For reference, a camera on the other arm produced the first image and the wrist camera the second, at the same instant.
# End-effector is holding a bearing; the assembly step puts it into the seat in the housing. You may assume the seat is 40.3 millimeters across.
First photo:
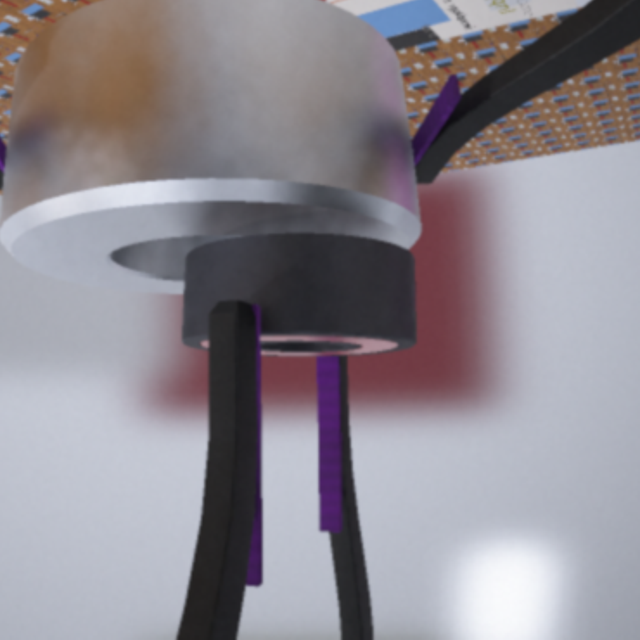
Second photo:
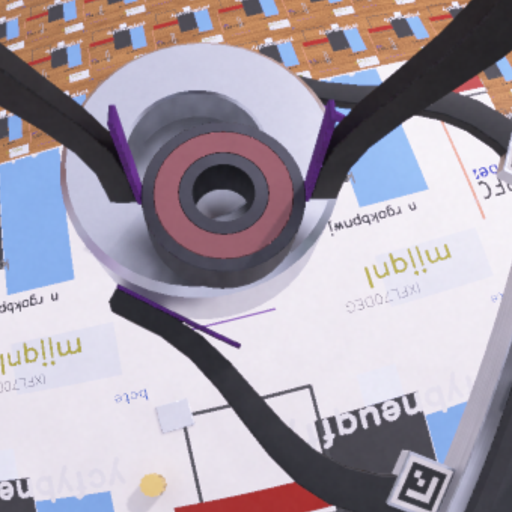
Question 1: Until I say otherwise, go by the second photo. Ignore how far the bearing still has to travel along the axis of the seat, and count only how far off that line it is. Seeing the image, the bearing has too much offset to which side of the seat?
The right
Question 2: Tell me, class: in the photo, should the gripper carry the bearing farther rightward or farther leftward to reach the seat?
It should carry it farther leftward.
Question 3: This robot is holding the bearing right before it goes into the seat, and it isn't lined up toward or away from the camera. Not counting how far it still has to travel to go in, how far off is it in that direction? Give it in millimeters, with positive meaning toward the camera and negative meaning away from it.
+20.9 mm
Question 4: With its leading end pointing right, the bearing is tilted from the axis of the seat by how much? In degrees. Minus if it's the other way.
-2
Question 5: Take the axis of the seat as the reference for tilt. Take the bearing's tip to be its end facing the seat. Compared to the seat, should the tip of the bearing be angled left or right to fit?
Right.
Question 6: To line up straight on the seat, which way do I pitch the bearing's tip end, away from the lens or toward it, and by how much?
Away from the lens, 2°
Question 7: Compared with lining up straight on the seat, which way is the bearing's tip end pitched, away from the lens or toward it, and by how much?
Toward the lens, 2°
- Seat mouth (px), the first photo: x=212, y=262
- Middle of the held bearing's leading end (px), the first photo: x=300, y=263
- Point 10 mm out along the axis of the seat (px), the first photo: x=213, y=312
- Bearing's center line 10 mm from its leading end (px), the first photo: x=299, y=320
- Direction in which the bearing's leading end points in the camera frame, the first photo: [0.04, -0.95, 0.31]
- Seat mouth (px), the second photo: x=195, y=152
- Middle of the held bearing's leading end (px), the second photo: x=222, y=215
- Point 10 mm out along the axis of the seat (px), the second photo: x=193, y=135
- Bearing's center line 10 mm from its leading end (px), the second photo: x=223, y=199
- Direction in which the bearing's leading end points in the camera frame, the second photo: [0.00, 0.39, 0.92]
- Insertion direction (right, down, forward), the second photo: [0.03, 0.35, 0.94]
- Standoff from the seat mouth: 4.0 mm
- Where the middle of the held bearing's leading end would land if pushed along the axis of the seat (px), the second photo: x=222, y=220
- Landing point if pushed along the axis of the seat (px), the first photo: x=298, y=241
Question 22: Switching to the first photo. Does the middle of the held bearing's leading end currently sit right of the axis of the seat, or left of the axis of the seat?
Right
